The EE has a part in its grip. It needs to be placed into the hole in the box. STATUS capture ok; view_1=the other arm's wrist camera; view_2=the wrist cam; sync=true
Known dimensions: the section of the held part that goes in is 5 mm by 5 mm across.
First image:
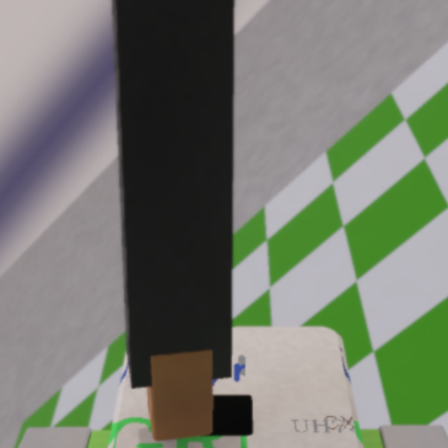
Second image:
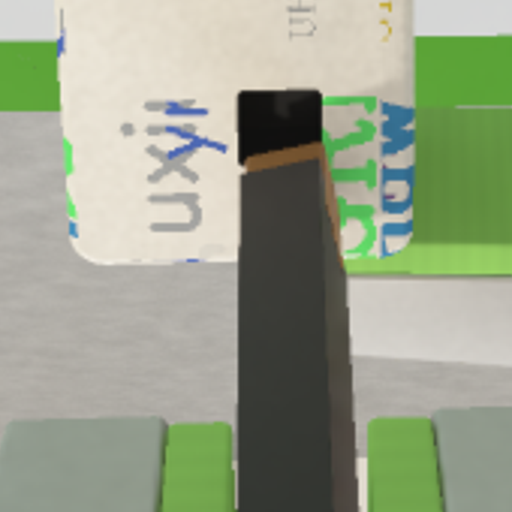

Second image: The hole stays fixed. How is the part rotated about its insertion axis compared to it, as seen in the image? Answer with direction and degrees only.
counterclockwise 11 degrees
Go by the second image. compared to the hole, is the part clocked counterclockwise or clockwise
counterclockwise
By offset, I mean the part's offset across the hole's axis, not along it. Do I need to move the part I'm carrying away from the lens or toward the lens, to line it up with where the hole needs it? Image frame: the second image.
I need to move it toward the lens.
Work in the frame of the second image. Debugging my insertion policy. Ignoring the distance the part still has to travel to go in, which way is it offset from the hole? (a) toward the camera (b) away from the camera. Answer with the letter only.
b
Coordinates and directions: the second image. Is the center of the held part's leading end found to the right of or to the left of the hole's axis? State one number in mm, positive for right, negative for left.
0.8
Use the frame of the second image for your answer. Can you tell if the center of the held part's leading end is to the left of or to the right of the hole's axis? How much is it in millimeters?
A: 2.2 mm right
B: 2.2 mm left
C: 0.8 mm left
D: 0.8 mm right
D
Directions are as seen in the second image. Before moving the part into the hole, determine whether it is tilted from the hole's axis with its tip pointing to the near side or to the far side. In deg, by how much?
far side, 2°
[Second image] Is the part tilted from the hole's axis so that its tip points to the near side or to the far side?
far side
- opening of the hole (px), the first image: x=222, y=414
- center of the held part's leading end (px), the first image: x=179, y=418
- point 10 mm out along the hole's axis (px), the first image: x=221, y=319
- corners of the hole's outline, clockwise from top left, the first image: x=193, y=394, x=252, y=394, x=253, y=435, x=190, y=436
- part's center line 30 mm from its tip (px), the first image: x=172, y=72
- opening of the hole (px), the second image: x=279, y=128
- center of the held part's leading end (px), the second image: x=292, y=183
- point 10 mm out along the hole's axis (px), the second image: x=279, y=202
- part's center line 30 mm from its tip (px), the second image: x=298, y=451
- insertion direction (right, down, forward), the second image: [-0.05, -0.36, 0.93]
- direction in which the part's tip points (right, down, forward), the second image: [-0.05, -0.33, 0.94]
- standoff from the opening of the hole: 0.2 mm
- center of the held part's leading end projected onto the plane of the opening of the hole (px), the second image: x=292, y=182
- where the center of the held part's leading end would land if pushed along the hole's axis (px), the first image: x=179, y=420
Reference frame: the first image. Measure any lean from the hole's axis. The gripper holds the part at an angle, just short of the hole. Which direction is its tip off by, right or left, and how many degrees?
Left, 2 degrees
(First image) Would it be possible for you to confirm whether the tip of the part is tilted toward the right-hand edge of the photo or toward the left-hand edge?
It is tilted toward the left-hand edge.
